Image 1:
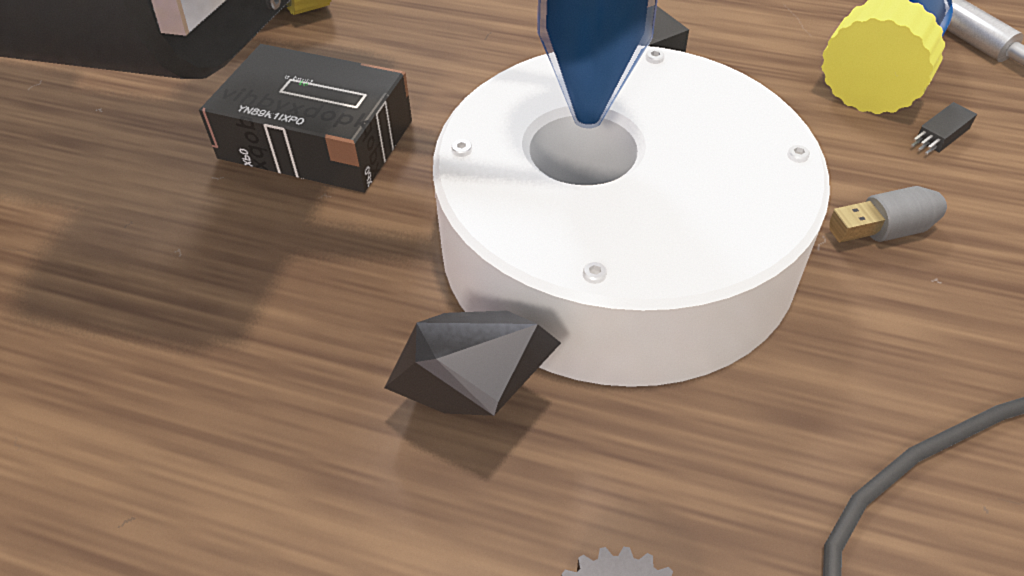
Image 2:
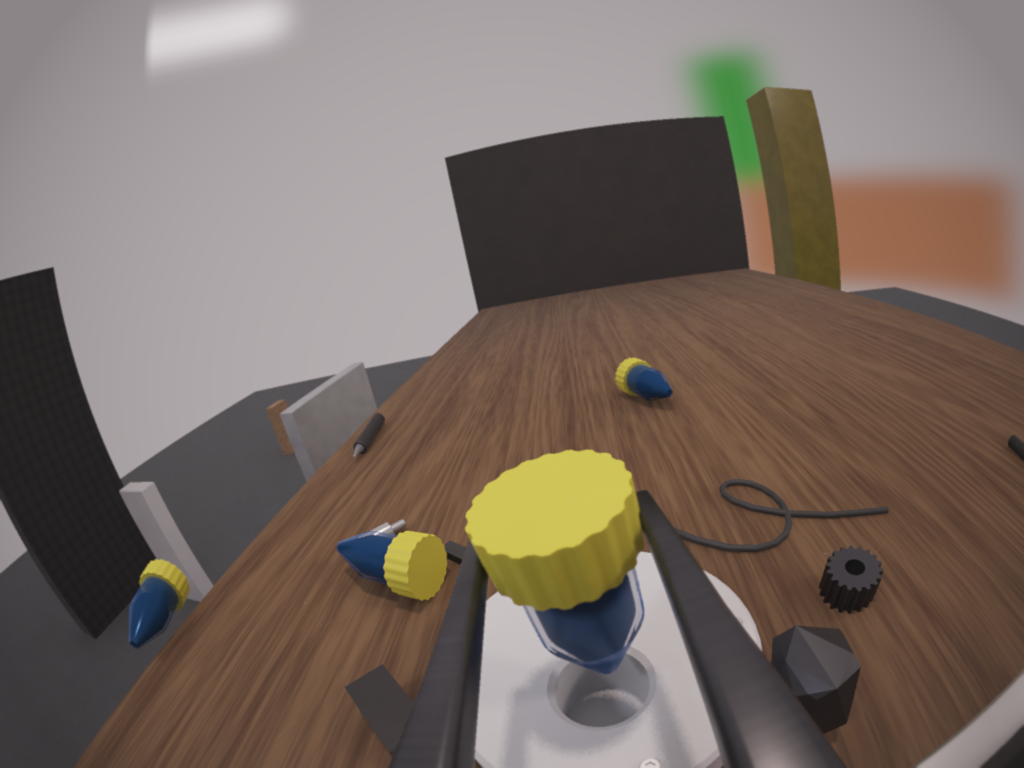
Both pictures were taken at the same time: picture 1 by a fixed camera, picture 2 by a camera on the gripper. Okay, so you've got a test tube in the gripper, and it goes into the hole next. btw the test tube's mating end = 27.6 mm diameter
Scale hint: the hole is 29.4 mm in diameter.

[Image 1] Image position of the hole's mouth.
(583, 143)

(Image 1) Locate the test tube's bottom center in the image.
(587, 121)

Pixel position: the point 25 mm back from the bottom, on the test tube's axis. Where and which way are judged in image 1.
(594, 29)

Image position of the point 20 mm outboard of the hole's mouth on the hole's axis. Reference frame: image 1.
(587, 81)

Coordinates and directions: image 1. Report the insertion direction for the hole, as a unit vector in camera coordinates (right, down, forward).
[0.02, 0.65, 0.76]

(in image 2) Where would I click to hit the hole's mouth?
(601, 683)

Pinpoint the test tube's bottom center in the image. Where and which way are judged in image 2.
(607, 664)

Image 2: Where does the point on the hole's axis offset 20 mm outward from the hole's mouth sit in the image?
(597, 649)

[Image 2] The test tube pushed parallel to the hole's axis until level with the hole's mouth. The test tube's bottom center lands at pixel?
(609, 679)

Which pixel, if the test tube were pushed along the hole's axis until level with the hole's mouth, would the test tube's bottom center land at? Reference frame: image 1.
(585, 149)

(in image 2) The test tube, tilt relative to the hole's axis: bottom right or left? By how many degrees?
Right, 7°

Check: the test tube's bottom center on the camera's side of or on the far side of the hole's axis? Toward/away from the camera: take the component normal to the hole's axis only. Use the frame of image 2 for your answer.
Far side

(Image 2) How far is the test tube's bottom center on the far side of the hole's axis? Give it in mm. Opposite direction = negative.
1.0

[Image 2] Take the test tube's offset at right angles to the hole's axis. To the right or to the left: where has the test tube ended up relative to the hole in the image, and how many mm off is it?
To the right, 2.4 mm

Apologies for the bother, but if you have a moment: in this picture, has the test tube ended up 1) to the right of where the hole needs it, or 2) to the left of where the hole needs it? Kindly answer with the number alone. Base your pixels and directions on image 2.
1

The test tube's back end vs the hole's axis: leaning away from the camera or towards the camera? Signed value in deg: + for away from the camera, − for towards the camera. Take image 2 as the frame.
-1

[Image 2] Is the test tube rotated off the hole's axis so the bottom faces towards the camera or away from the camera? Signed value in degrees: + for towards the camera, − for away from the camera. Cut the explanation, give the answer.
-1

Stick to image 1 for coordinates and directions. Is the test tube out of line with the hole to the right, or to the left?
right
